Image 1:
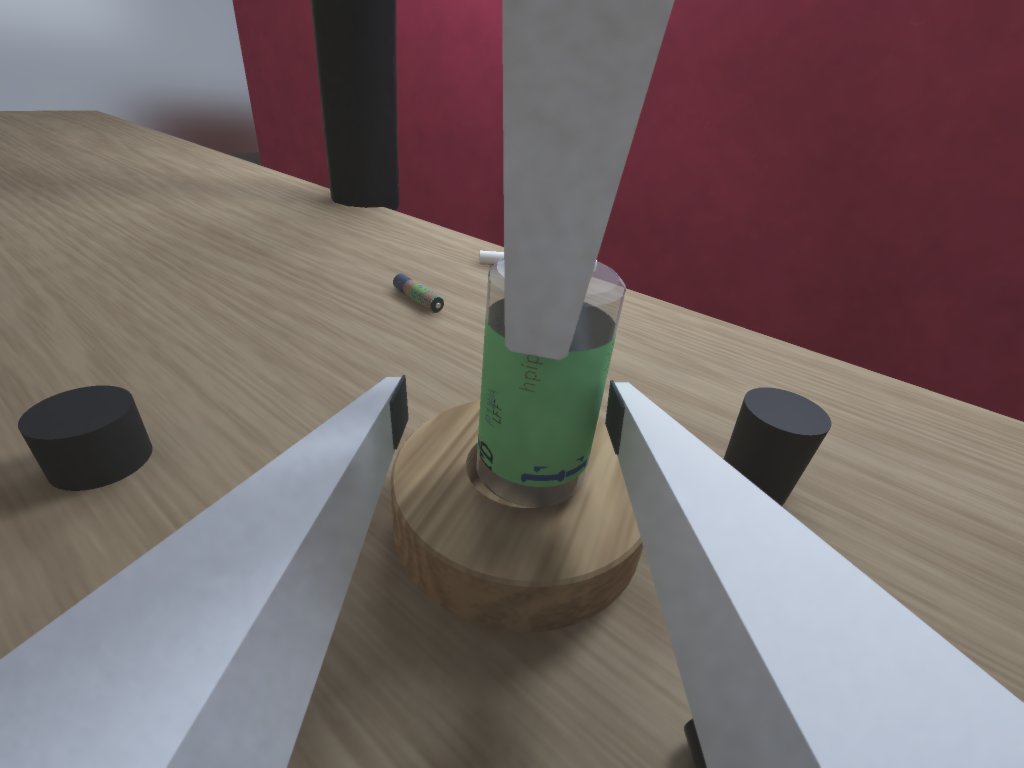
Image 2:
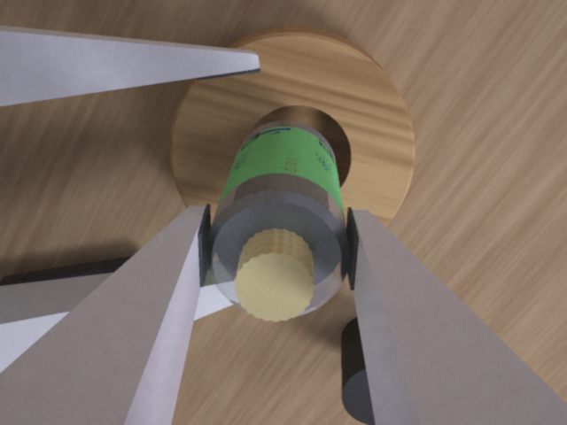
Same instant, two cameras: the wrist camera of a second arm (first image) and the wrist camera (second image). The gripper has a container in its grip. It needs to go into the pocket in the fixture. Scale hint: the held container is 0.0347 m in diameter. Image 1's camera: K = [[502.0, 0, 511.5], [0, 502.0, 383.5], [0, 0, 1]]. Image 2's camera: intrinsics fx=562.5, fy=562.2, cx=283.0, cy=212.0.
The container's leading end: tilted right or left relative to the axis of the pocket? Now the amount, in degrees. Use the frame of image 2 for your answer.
0 degrees

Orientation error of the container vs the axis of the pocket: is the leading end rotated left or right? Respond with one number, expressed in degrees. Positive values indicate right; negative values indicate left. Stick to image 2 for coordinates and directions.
0

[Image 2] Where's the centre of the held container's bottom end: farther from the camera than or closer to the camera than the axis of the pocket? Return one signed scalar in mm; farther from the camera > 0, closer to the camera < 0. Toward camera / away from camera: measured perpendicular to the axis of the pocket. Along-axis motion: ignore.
3.2

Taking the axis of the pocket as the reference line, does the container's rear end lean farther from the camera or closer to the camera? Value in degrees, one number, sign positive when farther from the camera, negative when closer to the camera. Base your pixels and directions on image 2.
0
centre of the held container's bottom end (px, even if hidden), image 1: [530, 471]
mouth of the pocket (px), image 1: [522, 465]
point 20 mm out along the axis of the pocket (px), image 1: [528, 417]
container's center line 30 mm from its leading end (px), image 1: [540, 393]
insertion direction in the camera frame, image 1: [-0.08, 0.84, 0.54]
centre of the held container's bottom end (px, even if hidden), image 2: [285, 167]
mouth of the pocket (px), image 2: [297, 158]
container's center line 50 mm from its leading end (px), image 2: [279, 230]
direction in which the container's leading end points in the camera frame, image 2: [0.04, -0.40, 0.91]
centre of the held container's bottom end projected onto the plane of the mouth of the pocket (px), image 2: [285, 166]
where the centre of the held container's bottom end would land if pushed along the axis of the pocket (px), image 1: [529, 475]
